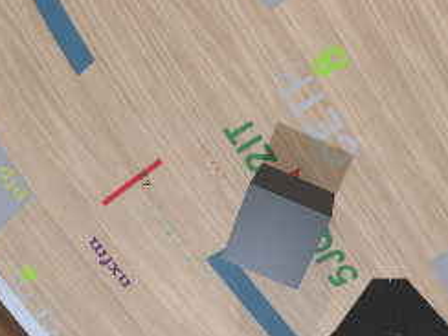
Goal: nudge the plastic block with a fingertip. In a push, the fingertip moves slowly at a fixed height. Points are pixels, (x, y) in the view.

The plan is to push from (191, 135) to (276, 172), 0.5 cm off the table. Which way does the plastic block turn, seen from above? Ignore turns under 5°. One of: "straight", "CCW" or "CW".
CW

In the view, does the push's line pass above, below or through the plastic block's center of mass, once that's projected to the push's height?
Above it

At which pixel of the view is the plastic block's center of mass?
(279, 225)
